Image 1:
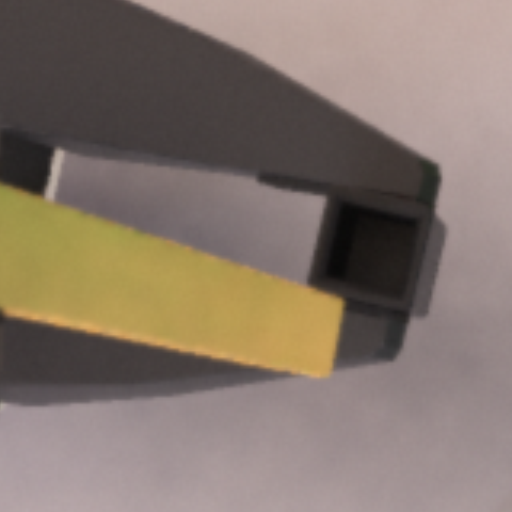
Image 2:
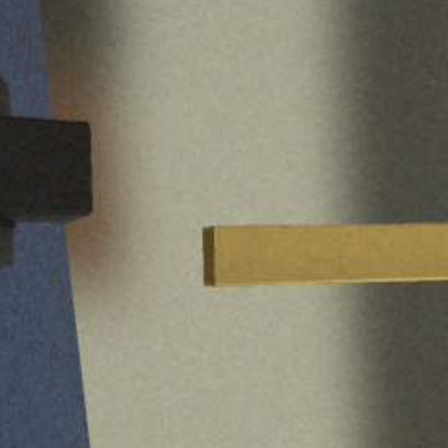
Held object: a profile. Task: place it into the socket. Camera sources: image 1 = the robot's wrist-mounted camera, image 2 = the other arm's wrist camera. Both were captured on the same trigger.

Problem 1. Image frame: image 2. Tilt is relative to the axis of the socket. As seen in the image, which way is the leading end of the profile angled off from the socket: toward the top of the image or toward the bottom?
bottom
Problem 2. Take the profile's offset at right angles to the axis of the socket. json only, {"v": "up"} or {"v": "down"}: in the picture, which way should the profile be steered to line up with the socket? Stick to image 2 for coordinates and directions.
{"v": "up"}
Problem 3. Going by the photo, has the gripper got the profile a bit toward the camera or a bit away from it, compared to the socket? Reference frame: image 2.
A bit toward the camera, 4.8 mm.
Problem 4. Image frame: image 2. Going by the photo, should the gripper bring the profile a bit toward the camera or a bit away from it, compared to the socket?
A bit away from the camera, 4.8 mm.
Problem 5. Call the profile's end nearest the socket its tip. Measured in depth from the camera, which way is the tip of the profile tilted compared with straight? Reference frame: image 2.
Away from the camera
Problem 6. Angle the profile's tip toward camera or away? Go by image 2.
toward
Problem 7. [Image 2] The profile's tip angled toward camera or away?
away
